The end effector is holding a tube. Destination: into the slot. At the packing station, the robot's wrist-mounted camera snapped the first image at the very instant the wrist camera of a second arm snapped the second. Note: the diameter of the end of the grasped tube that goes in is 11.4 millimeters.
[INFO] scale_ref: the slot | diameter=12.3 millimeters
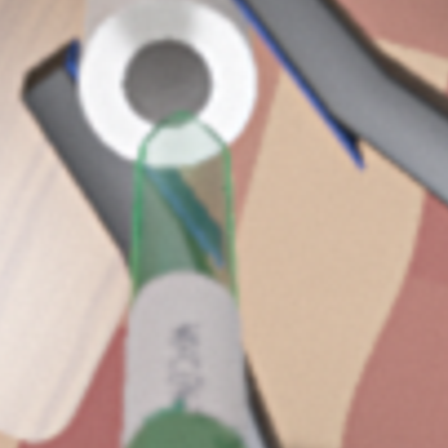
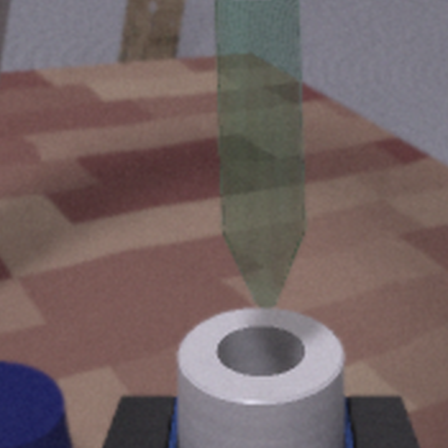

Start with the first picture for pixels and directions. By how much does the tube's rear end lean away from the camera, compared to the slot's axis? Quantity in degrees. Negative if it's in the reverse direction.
1

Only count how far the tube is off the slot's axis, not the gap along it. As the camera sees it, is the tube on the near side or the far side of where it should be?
the far side

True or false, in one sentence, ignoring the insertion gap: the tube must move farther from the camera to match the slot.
False, it must not move farther from the camera.
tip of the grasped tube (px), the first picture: [183, 121]
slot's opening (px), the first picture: [167, 83]
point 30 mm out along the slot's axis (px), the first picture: [170, 198]
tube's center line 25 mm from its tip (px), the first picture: [183, 228]
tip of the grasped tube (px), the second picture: [266, 302]
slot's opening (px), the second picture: [261, 350]
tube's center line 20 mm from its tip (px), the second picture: [261, 159]
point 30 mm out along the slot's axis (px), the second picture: [260, 137]
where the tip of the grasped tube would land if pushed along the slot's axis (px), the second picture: [266, 359]
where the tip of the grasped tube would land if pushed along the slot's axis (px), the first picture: [181, 93]

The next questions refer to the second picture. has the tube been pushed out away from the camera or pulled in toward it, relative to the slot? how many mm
pulled in toward the camera, 2 mm

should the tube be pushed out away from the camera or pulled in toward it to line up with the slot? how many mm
pushed out away from the camera, 2 mm

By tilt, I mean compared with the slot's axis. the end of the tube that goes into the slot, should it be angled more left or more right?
left

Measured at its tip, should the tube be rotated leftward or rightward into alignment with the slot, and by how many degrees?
Leftward, 2°

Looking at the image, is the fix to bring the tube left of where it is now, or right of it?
The fix is to bring it left.
